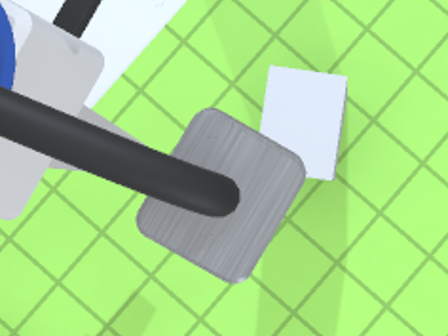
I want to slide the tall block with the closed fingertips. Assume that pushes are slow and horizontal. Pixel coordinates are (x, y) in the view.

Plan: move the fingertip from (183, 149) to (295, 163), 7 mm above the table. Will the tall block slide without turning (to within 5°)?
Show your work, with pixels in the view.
In the view, it goes mostly right.
The center of mass is at (305, 127). Projected to the push's height, it's at (308, 131).
The push's line passes below the center of mass.
Pushing right, below the center of mass, turns it counterclockwise.
Answer: No
